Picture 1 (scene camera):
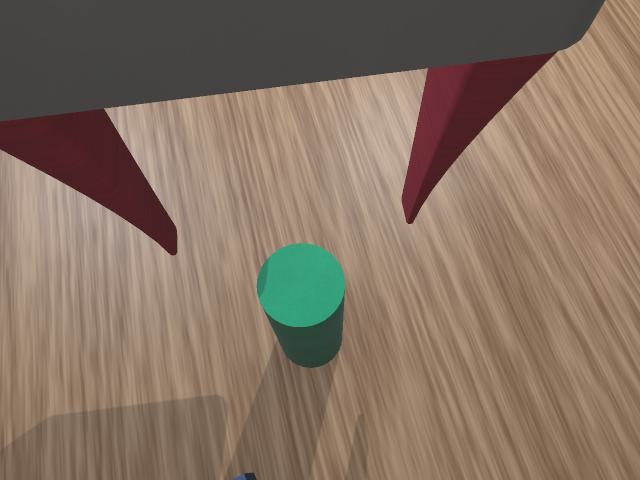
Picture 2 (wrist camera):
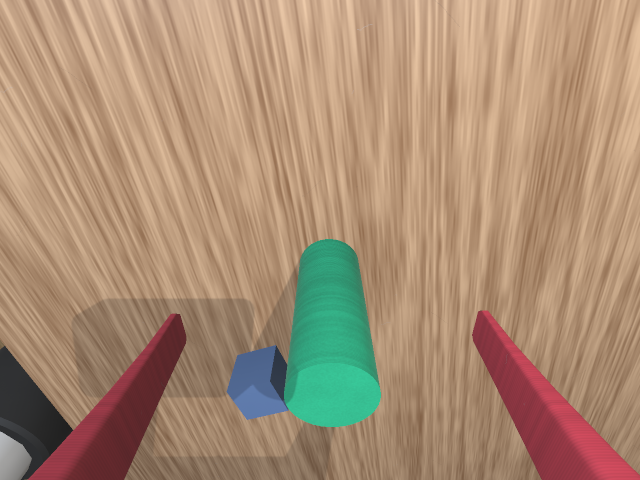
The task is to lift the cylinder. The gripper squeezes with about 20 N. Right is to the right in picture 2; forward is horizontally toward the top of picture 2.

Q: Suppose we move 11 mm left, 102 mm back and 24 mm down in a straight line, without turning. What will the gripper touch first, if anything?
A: Nothing
